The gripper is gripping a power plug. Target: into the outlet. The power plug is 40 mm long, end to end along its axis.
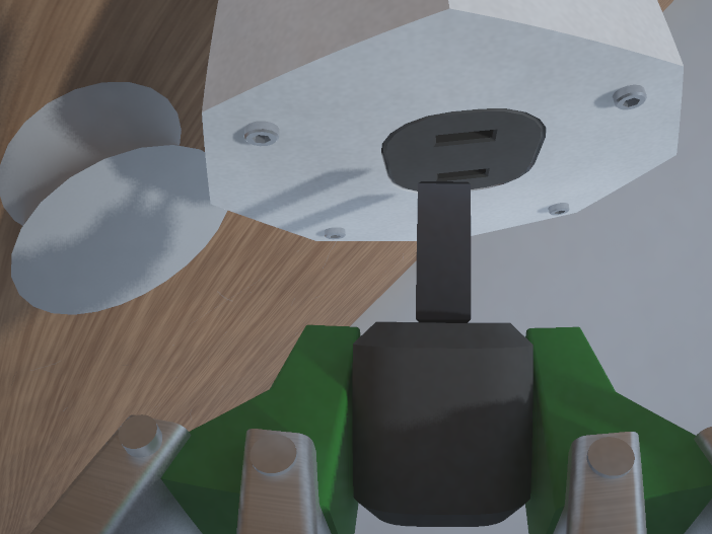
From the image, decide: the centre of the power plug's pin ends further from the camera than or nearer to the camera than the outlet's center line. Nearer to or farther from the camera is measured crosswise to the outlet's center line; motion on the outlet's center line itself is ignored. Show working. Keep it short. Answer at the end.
Tip at (444, 195), outlet at (463, 158)
Gap along the axis ≈ 5.7 mm
Pushed straight in, it lands at (439, 156)
Its miss has a component of 5.1 px nearer to the camera
Scale that way ≈ 2.92 px/mm
Offset = 5.1 / 2.92 = 1.7 mm
=> nearer
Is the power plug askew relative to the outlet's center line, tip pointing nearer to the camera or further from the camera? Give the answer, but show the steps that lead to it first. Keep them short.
If it were straight, the power plug would be seen about 70° from end-on
It's seen about 76° from end-on
Its tail end leans 76 - 70 = 6° further from the camera, so its tip points nearer to the camera
=> nearer
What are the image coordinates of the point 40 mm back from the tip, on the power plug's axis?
(441, 495)
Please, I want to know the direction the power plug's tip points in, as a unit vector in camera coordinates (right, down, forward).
[0.01, -0.97, 0.22]
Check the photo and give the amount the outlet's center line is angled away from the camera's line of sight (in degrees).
66°
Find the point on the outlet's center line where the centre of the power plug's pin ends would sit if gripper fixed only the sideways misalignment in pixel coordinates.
(468, 196)
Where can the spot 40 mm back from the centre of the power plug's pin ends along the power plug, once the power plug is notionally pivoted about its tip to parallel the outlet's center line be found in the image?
(481, 502)
